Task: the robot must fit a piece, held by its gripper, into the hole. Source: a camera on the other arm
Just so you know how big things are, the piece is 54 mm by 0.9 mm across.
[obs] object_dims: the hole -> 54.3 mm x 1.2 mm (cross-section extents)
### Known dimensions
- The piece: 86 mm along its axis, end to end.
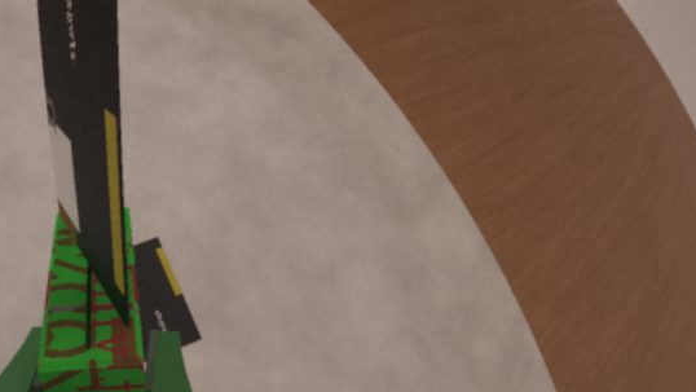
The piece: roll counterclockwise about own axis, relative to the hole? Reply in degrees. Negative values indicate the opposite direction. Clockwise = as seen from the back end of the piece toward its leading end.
20
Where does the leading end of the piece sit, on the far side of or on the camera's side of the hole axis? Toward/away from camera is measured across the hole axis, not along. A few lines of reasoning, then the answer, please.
Leading end at (89, 262), hole at (89, 272)
Gap along the axis ≈ 1.0 mm
Pushed straight in, it lands at (89, 265)
Its miss has a component of 7.0 px away from the camera
Scale that way ≈ 2.3 px/mm
Offset = 7.0 / 2.3 = 3.0 mm
Answer: far side
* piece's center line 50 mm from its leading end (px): (71, 73)
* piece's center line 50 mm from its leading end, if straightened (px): (72, 73)
